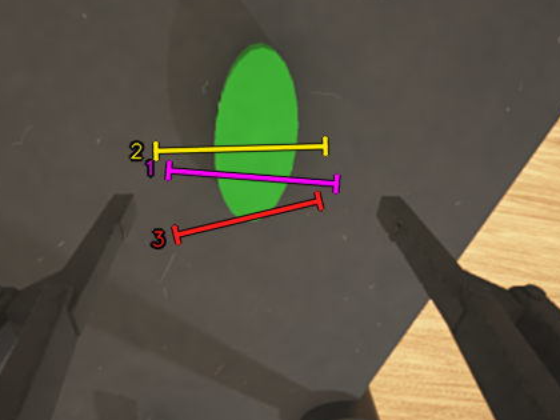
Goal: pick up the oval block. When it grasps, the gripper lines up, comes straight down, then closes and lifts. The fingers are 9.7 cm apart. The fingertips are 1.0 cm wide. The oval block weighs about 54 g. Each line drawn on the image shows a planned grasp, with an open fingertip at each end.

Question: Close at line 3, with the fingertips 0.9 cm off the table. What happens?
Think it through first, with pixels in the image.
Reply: Open fingertips: [176, 234] and [319, 200]
Way in: clear.
The fingers overlap it by 0.8 cm from their tips.
They only catch its edge, so the first finger pushes it aside.
Answer: A finger catches its edge, and pushes it aside.
